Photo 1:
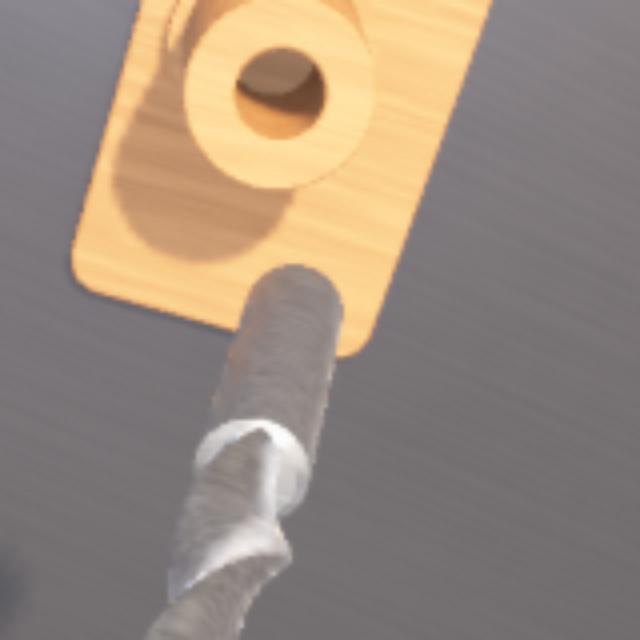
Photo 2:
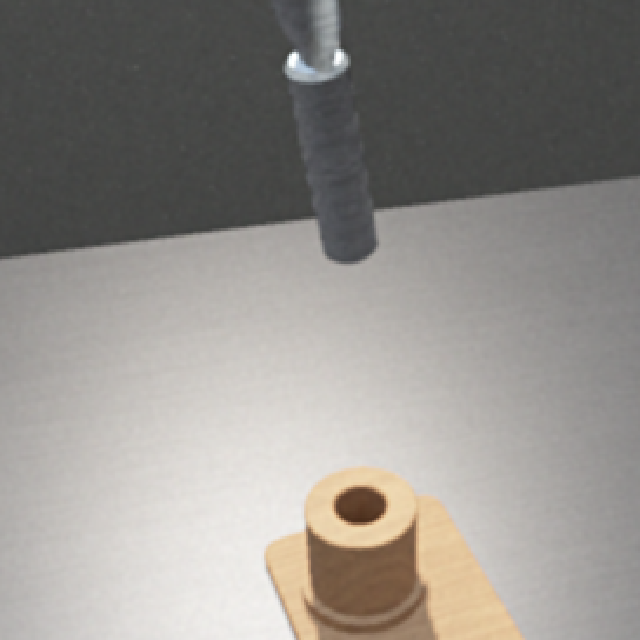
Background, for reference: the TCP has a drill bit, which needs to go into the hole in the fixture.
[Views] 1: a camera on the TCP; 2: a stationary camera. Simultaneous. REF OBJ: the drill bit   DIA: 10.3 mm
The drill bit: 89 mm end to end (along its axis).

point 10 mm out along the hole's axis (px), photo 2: (359, 472)
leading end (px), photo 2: (351, 249)
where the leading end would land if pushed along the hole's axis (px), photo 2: (362, 514)
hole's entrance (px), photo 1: (280, 96)
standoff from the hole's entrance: 70.0 mm
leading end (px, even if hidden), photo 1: (295, 308)
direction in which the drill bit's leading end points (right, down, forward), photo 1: [0.15, -0.53, 0.83]
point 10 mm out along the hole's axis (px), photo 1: (283, 117)
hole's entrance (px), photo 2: (360, 504)
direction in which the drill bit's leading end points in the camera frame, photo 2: [0.07, 0.70, 0.71]

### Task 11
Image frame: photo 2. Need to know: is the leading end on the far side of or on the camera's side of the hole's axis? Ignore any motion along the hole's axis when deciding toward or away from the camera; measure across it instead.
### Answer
camera's side
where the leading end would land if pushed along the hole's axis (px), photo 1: (268, 115)

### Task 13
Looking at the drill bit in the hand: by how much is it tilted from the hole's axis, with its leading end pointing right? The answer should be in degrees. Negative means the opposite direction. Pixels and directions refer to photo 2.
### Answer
6
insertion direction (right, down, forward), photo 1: [0.00, -0.52, 0.85]

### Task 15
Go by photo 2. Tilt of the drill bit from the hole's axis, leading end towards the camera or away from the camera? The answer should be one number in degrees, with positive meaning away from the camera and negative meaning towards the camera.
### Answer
6
